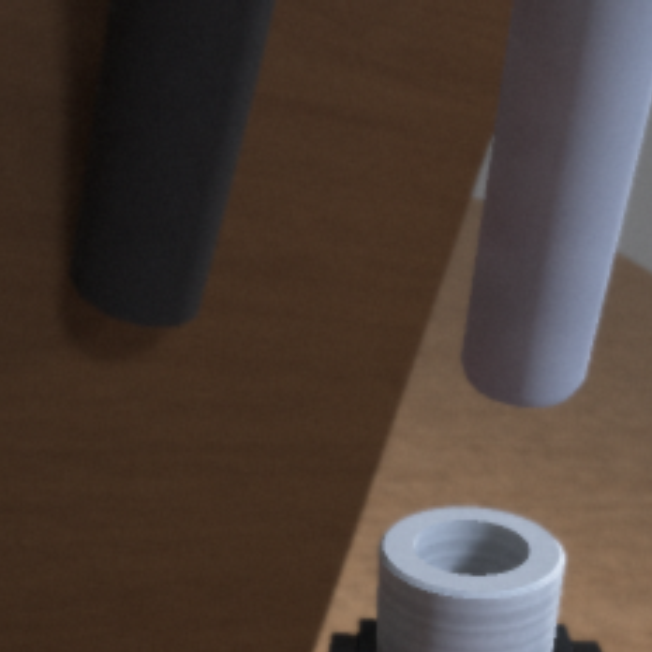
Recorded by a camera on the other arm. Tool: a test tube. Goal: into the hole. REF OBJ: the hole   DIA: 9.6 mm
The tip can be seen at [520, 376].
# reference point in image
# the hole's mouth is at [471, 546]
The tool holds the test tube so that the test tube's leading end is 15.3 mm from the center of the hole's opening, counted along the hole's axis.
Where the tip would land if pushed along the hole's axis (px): [502, 561]
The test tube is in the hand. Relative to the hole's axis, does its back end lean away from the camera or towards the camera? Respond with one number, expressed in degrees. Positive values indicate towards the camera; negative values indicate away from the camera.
11
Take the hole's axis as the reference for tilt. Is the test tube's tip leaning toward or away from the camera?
It's leaning away from the camera.
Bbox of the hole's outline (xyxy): [413, 520, 529, 575]
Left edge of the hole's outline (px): [413, 542]
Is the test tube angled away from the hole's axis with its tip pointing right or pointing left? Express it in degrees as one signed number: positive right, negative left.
-5
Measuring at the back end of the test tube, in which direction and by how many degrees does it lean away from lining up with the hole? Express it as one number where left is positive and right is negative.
-5°
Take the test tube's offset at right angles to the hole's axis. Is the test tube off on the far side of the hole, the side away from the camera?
No
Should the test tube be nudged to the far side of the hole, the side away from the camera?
Yes
